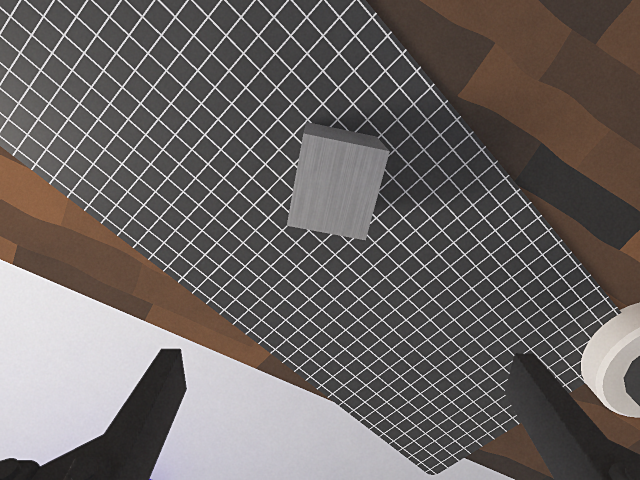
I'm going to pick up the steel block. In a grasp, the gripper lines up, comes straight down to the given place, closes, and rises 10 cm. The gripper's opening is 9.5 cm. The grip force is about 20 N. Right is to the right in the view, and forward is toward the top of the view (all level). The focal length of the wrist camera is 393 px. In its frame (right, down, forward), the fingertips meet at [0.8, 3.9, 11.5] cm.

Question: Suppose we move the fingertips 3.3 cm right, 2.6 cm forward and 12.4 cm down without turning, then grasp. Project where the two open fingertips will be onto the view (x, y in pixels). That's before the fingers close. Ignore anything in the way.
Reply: [306, 176] and [477, 179]

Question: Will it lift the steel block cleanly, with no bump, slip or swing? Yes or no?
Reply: No

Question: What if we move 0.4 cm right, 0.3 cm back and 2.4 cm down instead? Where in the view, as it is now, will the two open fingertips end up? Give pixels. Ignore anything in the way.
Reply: [217, 328] and [487, 332]

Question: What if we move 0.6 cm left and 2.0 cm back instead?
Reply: [174, 421] and [479, 424]
